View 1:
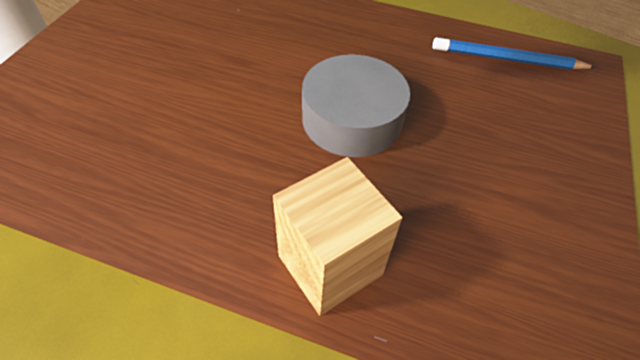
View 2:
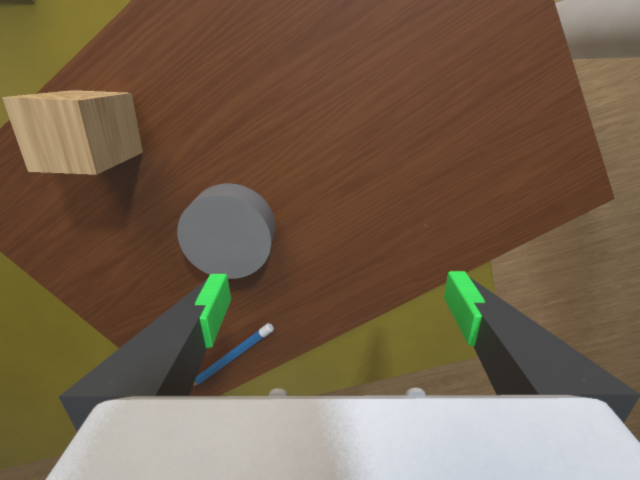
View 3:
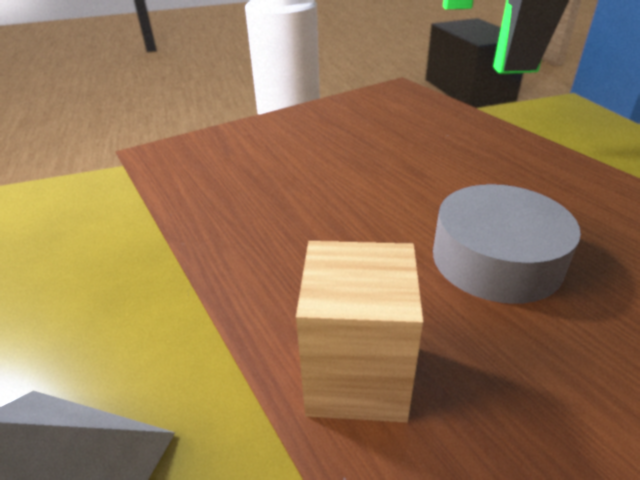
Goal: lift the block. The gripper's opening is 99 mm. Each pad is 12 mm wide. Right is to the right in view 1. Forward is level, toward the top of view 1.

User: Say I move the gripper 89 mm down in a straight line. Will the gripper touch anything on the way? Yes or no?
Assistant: Yes
